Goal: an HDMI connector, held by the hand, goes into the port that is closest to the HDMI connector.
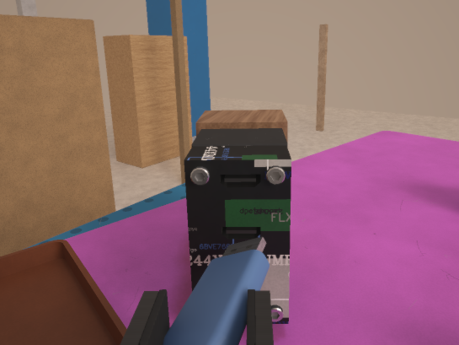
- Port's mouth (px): [241, 232]
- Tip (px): [248, 245]
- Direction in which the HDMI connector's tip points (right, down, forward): [0.32, -0.39, 0.86]
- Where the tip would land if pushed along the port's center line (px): [248, 232]
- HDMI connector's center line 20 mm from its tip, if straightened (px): [247, 282]
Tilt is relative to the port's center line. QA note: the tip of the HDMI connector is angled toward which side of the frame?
Right
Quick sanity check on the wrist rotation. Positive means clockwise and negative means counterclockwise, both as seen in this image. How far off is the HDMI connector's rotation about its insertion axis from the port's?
-27°
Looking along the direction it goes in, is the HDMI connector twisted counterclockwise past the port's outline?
Yes.
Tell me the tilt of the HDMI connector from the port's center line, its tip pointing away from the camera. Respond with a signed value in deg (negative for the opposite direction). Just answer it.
-10
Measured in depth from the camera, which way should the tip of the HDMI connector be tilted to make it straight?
Away from the camera
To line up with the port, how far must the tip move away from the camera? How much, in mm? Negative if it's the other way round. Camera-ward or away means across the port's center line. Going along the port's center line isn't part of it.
0.4
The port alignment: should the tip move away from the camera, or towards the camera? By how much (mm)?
0.4 mm away
